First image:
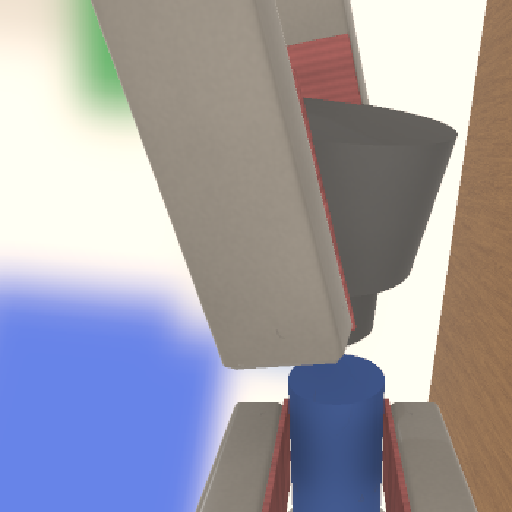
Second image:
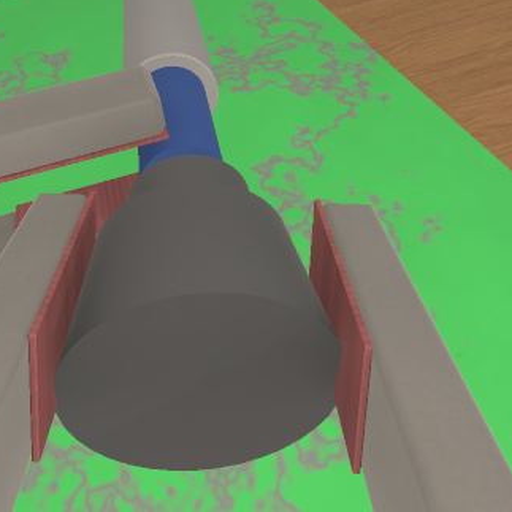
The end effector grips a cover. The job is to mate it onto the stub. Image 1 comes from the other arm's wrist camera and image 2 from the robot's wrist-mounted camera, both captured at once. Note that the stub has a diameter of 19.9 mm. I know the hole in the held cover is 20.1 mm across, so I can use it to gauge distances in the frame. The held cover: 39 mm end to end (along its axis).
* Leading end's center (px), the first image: (310, 316)
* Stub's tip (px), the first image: (336, 377)
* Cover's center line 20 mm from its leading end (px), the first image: (320, 221)
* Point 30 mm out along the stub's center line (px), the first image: (336, 237)
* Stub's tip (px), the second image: (183, 183)
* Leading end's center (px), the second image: (188, 201)
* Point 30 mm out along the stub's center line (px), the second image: (197, 282)
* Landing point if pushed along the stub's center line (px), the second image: (183, 164)
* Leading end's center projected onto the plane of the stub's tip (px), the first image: (311, 375)
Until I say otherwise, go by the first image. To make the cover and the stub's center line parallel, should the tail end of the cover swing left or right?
Left
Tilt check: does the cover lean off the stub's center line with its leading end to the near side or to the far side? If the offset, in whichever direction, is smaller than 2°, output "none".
Far side
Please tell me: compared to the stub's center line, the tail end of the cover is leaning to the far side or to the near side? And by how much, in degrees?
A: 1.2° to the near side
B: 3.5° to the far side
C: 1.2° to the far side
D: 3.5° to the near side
D
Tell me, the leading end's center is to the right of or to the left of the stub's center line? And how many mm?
Left, 5 mm
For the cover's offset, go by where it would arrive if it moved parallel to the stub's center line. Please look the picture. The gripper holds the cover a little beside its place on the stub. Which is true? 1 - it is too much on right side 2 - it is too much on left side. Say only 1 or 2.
2
